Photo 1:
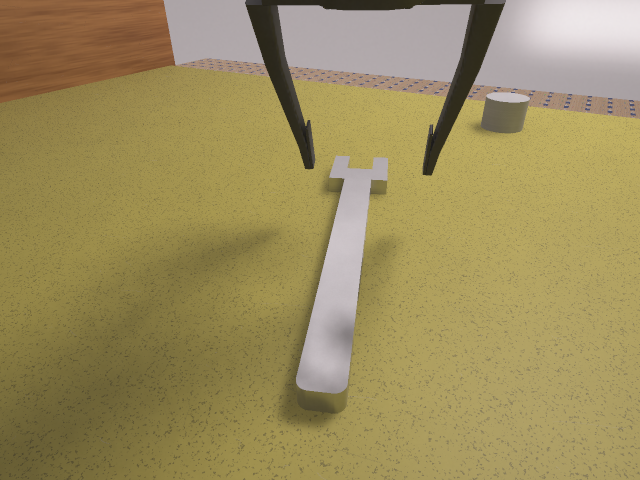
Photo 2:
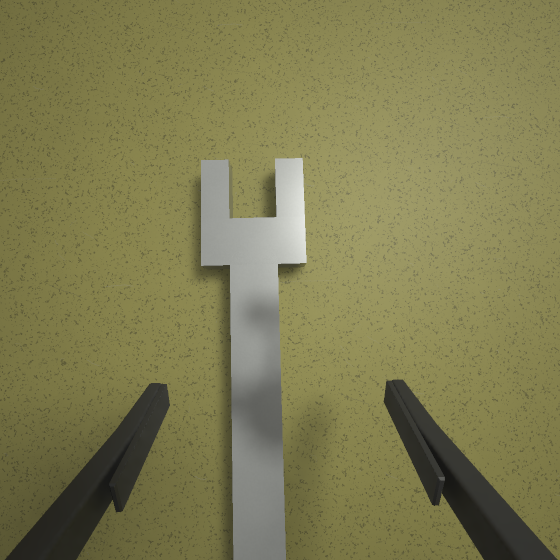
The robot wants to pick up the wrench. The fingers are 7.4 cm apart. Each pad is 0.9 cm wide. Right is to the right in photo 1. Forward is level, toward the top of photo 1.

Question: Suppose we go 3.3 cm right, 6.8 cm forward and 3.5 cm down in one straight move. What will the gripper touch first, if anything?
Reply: The wrench
